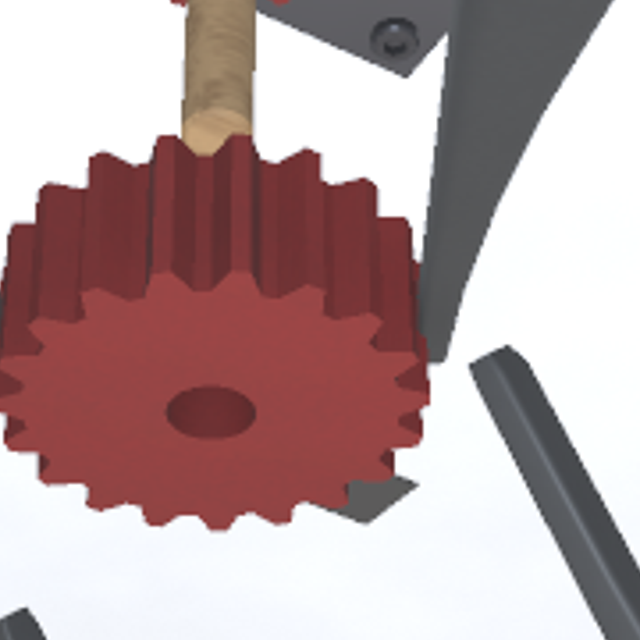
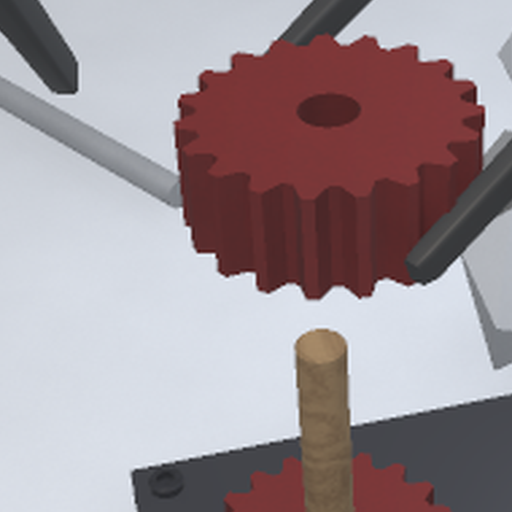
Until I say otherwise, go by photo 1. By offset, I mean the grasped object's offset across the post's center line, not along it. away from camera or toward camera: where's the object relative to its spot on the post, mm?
toward camera, 3.2 mm
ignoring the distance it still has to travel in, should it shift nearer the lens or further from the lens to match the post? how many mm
further from the lens, 3.2 mm
